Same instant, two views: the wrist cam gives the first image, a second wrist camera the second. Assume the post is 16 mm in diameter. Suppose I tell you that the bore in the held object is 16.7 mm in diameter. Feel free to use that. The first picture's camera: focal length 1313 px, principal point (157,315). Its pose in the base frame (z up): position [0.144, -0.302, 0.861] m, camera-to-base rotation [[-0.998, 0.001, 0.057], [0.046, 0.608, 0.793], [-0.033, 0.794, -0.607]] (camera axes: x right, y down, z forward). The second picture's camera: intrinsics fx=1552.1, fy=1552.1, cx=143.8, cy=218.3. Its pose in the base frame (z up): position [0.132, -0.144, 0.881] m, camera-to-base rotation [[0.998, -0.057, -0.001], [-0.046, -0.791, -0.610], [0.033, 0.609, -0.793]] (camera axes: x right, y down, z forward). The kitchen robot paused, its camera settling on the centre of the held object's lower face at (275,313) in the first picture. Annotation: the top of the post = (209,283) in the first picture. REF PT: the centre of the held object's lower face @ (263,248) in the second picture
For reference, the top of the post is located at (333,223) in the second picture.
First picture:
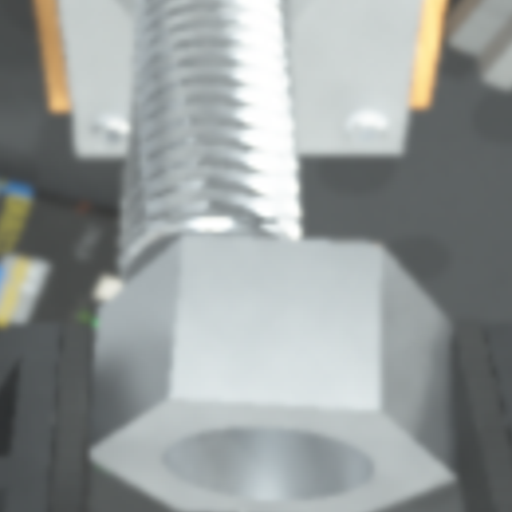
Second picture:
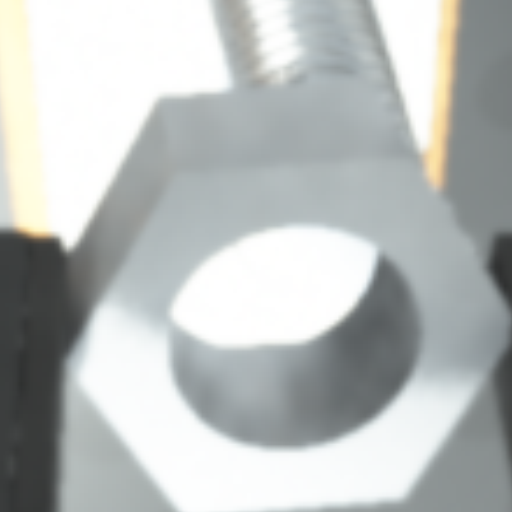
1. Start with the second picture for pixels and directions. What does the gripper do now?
Swing the held object's rear end 5 degrees to the left and 10 degrees further from the camera, pivoting on its leading end. Move the held object 5 mm to the right and 1 mm further from the camera. Then guide it straight on.
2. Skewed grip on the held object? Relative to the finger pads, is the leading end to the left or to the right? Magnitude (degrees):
5 degrees left
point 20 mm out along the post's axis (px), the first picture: (207,488)
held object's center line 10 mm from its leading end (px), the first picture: (269,424)
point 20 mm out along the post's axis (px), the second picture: (374,414)
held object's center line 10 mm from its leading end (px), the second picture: (286,317)
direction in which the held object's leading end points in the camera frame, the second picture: [-0.08, -0.44, 0.89]
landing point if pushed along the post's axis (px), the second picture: (260,223)
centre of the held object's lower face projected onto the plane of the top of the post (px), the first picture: (274,286)
